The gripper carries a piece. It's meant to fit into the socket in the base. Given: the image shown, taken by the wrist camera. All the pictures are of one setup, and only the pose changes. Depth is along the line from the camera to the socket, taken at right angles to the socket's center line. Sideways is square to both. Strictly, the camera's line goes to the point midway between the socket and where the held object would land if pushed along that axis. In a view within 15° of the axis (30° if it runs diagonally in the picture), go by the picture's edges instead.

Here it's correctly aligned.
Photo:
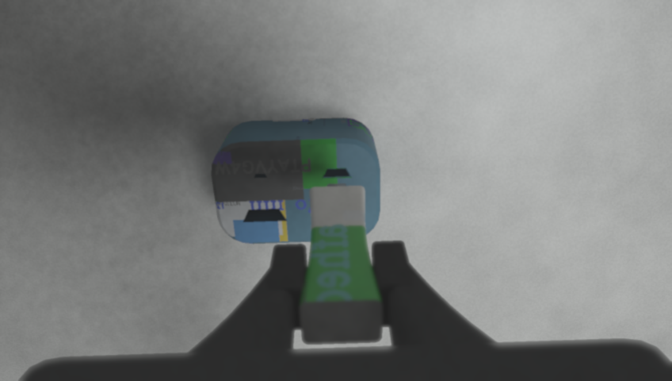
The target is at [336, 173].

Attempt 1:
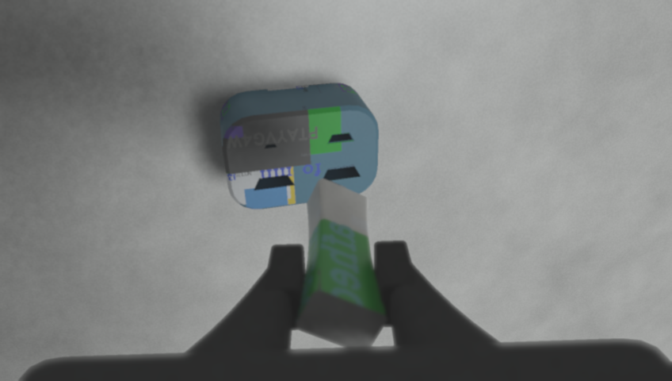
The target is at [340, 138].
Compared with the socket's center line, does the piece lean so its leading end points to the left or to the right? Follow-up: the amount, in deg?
right, 8°
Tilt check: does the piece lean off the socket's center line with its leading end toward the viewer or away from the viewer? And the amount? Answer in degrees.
away, 12°
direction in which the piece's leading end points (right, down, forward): [-0.01, -0.41, 0.91]
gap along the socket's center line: 28.0 mm

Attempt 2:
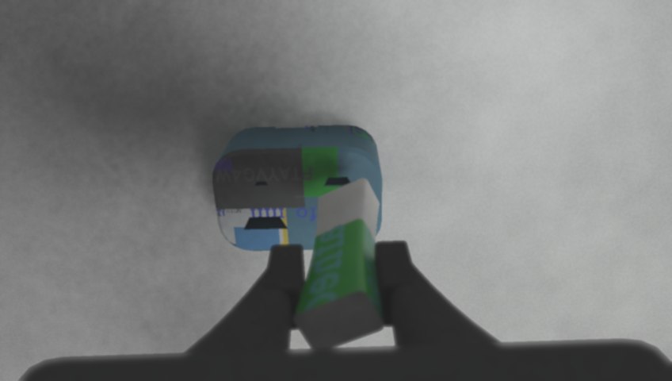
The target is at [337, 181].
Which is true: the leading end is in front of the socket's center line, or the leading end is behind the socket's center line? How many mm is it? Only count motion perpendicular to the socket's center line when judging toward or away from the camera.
in front, 2.1 mm
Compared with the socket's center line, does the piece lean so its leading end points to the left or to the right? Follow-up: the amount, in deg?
right, 2°
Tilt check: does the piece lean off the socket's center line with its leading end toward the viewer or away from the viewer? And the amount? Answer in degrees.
0°
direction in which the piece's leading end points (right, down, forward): [0.06, -0.41, 0.91]
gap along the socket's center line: 7.9 mm

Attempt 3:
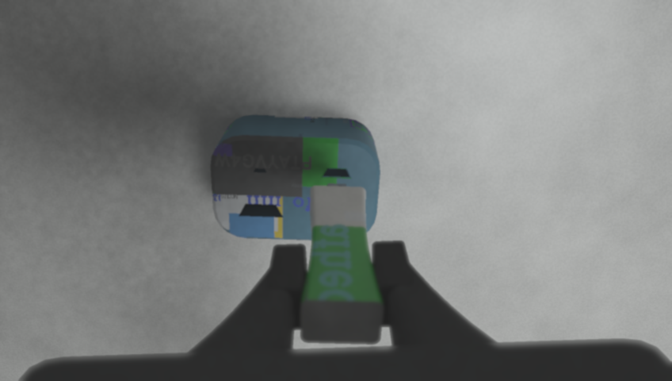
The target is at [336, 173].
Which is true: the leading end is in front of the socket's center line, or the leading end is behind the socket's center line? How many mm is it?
behind, 0.1 mm
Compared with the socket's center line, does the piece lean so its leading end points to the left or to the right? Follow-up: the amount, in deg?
0°
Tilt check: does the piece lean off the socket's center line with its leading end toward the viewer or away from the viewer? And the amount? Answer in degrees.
0°
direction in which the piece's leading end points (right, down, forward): [-0.01, -0.41, 0.91]
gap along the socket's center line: 10.3 mm

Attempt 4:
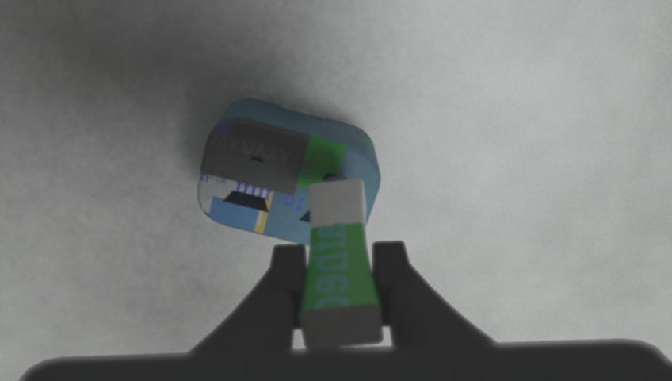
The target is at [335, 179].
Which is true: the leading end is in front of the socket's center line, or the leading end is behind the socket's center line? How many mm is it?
in front, 1.3 mm
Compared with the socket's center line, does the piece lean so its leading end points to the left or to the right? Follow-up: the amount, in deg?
0°
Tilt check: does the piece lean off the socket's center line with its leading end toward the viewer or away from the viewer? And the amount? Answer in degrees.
toward, 3°
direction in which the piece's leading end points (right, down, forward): [-0.01, -0.46, 0.89]
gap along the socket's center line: 2.7 mm

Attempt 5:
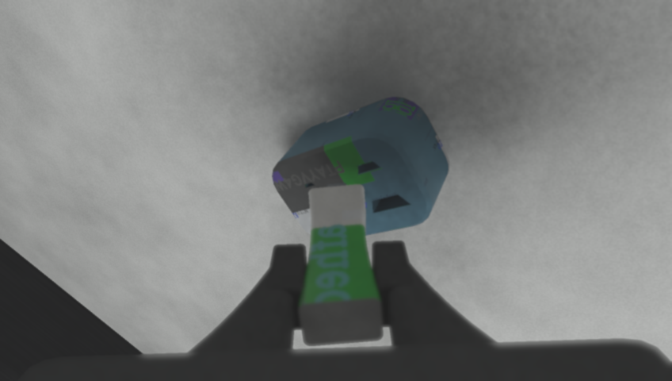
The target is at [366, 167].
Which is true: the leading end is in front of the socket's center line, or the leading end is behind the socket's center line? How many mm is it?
behind, 3.8 mm
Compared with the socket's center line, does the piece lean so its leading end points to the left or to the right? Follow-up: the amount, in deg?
left, 14°
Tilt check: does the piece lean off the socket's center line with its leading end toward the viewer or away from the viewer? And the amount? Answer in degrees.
away, 25°
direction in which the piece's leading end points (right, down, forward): [-0.01, -0.41, 0.91]
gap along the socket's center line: 10.5 mm

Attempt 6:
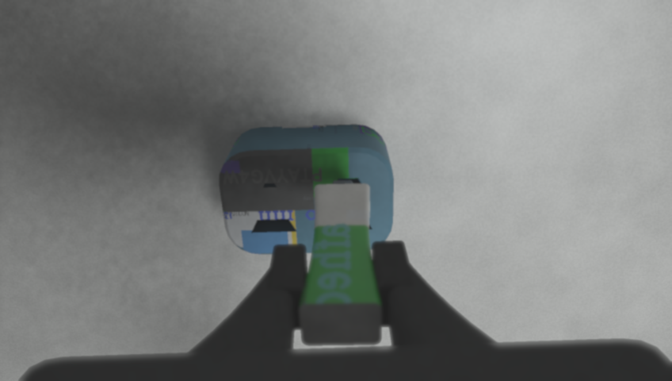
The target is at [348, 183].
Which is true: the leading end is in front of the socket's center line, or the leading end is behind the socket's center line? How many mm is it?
in front, 1.8 mm
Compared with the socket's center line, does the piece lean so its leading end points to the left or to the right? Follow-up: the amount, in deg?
right, 1°
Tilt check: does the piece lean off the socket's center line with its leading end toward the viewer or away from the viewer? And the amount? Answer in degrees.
toward, 1°
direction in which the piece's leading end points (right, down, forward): [0.02, -0.43, 0.90]
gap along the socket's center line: 3.8 mm

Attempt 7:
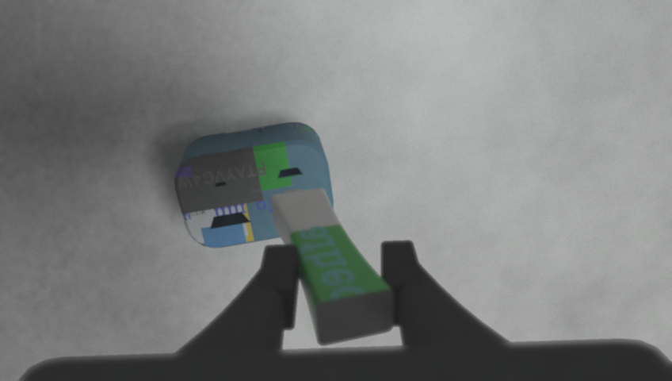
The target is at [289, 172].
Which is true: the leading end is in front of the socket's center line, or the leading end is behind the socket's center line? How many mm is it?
in front, 4.8 mm
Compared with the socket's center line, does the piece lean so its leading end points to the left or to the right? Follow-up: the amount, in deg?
left, 8°
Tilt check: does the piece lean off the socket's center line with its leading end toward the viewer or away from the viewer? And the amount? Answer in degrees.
0°
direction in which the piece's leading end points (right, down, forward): [-0.27, -0.37, 0.89]
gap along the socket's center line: 28.6 mm
